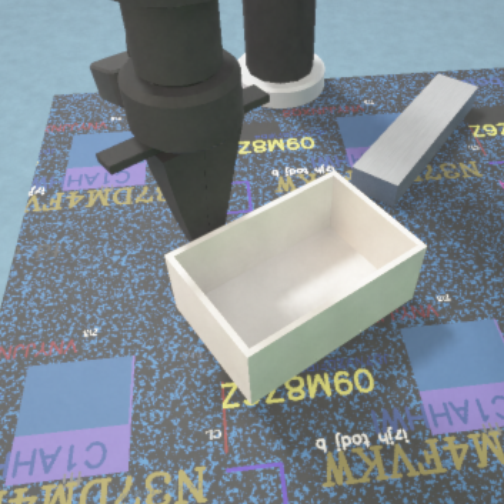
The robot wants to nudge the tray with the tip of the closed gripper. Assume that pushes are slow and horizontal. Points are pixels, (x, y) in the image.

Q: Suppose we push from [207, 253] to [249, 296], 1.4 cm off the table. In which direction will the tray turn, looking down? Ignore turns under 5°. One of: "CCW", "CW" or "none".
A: CCW
